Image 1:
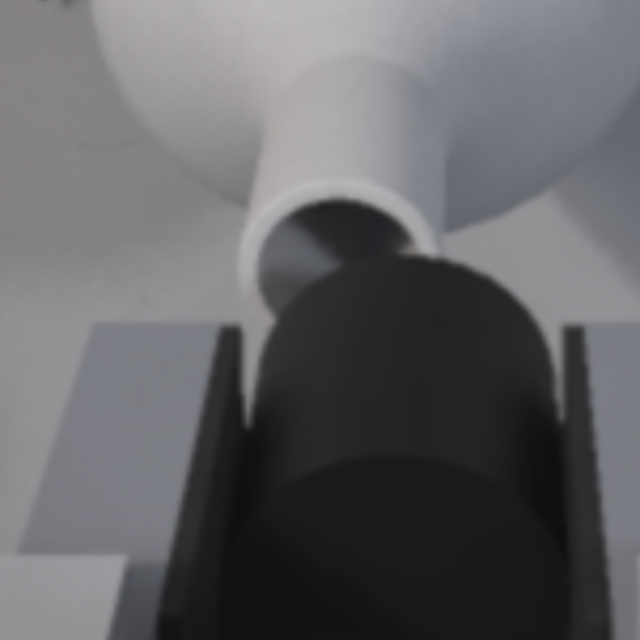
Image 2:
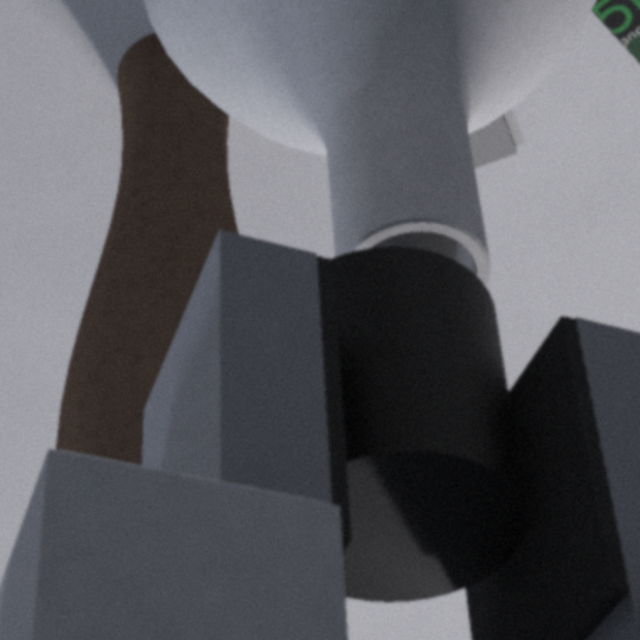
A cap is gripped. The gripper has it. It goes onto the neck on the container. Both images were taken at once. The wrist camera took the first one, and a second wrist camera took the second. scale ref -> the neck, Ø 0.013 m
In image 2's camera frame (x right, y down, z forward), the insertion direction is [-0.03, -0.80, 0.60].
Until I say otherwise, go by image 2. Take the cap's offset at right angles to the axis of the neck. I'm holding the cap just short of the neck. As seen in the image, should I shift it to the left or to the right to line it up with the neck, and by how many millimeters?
To the right, 3.0 mm

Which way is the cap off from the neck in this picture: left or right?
left

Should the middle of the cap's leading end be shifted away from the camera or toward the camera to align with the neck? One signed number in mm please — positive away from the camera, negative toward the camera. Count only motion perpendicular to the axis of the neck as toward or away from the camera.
4.0

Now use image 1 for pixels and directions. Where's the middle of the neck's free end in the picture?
[340, 273]

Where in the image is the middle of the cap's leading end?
[406, 385]

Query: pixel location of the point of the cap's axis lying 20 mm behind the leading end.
[394, 607]

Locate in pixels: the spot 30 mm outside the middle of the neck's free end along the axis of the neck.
[302, 585]

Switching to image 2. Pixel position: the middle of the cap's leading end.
[382, 328]

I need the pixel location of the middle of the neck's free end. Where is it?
[414, 279]

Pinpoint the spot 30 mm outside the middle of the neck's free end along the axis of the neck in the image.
[449, 565]

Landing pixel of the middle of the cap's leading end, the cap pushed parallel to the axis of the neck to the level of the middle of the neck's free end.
[374, 248]

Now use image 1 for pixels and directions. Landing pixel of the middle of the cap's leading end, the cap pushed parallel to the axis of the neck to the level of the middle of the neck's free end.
[411, 303]

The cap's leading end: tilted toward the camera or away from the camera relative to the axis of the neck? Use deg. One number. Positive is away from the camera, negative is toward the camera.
0.7
